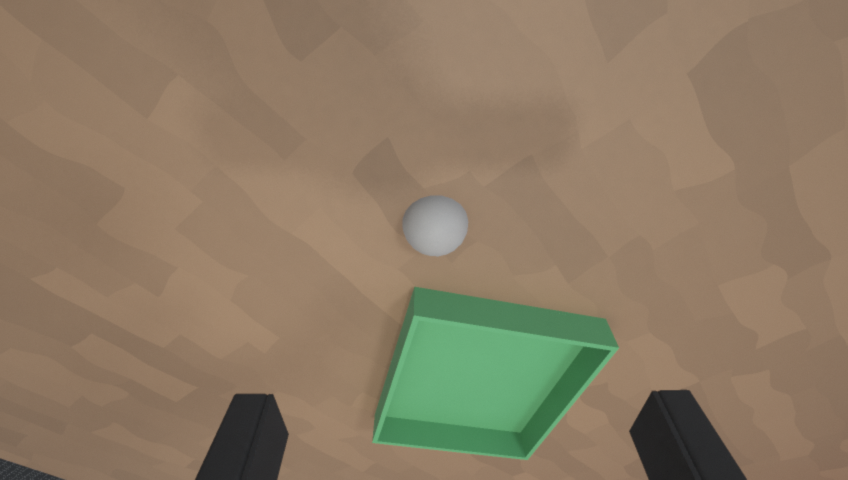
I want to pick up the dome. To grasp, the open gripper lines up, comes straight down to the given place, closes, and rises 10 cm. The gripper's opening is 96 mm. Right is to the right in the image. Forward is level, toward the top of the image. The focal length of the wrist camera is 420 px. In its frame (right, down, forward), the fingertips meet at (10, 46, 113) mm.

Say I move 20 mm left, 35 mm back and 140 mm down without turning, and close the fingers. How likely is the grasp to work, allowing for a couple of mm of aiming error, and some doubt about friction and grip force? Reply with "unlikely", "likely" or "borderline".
borderline

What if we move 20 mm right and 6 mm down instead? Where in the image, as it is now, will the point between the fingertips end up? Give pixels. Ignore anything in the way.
(528, 390)

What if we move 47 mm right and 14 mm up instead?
(659, 465)

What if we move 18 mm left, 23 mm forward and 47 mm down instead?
(398, 237)

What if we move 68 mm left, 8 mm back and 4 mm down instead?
(221, 416)

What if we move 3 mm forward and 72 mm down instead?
(447, 239)

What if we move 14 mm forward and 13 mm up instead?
(468, 431)
